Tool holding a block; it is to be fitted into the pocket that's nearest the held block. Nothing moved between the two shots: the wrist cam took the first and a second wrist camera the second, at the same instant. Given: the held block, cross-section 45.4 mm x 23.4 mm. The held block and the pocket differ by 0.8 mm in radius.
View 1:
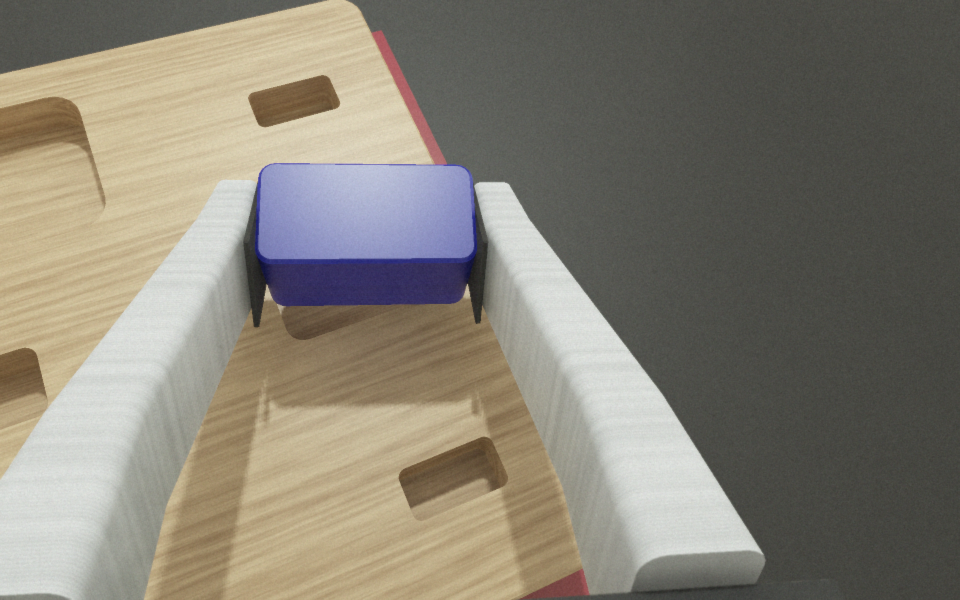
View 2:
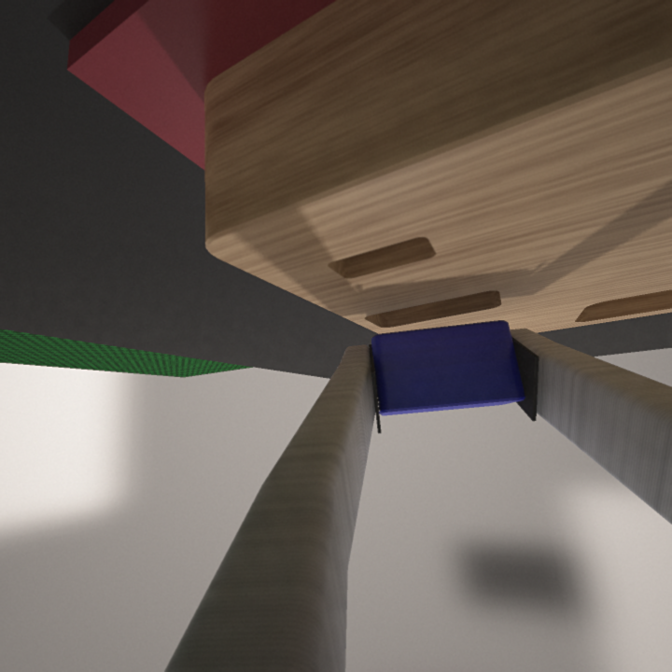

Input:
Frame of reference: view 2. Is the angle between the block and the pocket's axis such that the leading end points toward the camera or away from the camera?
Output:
Away
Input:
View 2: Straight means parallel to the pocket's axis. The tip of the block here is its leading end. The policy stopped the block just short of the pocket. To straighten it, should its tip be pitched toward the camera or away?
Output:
Its tip should be pitched toward the camera.
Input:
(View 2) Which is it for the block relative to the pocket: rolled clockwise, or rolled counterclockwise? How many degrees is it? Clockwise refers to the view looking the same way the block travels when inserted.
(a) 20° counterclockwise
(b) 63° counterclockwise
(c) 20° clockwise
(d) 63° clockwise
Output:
c
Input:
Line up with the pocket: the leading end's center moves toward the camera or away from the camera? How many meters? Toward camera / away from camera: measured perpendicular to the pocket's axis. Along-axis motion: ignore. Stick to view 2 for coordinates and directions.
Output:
Away, 0.0020 m
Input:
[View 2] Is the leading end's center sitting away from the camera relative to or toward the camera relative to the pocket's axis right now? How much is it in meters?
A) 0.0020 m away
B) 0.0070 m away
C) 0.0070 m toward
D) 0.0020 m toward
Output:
D
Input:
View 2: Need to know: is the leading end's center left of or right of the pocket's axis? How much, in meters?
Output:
Left, 0.0003 m
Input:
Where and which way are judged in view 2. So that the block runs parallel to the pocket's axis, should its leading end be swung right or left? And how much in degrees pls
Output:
Right, 1°
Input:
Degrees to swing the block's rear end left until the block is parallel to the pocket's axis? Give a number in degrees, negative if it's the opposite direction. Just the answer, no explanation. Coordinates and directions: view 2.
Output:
1
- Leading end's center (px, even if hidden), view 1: [369, 260]
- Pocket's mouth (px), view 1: [366, 270]
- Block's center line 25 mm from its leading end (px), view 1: [367, 212]
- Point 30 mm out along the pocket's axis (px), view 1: [365, 208]
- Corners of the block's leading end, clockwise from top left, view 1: [277, 219], [457, 219], [462, 301], [274, 304]
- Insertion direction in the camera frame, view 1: [-0.12, 0.41, 0.90]
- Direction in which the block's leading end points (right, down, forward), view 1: [-0.12, 0.35, 0.93]
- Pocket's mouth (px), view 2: [432, 311]
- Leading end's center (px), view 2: [434, 335]
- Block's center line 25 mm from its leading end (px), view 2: [446, 405]
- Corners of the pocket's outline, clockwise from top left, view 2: [360, 317], [499, 288], [502, 306], [383, 328]
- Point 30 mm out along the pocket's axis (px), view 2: [443, 393]
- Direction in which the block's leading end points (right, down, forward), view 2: [-0.08, -0.96, 0.27]
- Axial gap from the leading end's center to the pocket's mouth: 0.0094 m
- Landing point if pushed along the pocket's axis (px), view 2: [430, 310]
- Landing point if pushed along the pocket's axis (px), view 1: [369, 277]
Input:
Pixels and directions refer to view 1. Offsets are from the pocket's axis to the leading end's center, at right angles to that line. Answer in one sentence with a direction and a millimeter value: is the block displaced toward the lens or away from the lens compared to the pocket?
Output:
It is displaced 2.0 mm toward the lens.
